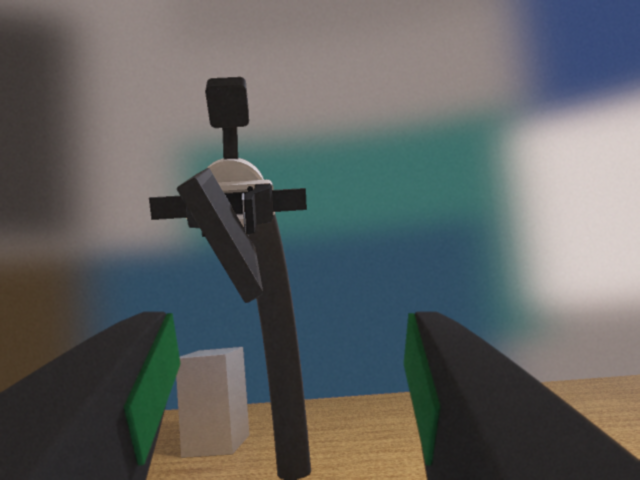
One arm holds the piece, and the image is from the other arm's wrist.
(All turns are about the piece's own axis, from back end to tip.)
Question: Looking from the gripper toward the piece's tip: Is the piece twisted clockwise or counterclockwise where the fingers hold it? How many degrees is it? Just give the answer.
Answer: Clockwise, 25°
